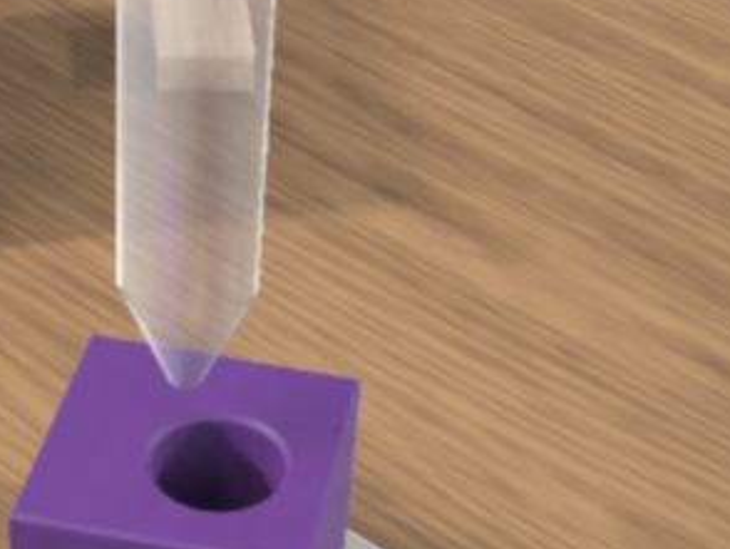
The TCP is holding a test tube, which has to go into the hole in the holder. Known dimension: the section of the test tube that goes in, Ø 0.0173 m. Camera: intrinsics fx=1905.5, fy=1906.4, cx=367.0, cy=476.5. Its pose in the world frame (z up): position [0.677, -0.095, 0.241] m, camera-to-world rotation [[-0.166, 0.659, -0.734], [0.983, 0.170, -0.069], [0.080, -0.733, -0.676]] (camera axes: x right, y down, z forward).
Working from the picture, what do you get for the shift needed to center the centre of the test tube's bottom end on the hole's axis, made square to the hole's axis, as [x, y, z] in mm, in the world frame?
[1.4, 4.9, 0.0]

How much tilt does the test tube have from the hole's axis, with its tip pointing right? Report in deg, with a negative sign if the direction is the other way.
-0.4

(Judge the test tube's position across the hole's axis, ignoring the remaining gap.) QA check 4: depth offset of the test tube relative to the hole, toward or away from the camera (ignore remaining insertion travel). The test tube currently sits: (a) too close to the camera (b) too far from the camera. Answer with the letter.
b

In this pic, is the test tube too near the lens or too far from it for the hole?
Too far

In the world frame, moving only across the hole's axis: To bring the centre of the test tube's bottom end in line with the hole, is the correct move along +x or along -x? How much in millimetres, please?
+x, 1.4 mm

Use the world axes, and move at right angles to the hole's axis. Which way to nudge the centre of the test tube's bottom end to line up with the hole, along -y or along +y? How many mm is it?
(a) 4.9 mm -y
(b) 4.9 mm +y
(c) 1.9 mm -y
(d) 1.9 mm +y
b

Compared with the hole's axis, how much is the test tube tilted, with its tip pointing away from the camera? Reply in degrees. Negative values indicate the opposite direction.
-0.5

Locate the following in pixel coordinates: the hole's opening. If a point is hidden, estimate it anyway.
[218, 460]

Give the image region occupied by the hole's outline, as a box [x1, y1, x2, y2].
[149, 416, 286, 507]

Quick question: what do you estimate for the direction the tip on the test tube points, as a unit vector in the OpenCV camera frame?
[-0.09, 0.74, 0.67]

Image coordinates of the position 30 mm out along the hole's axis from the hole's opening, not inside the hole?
[224, 278]

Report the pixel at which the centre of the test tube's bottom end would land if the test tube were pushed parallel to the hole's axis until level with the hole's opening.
[184, 447]
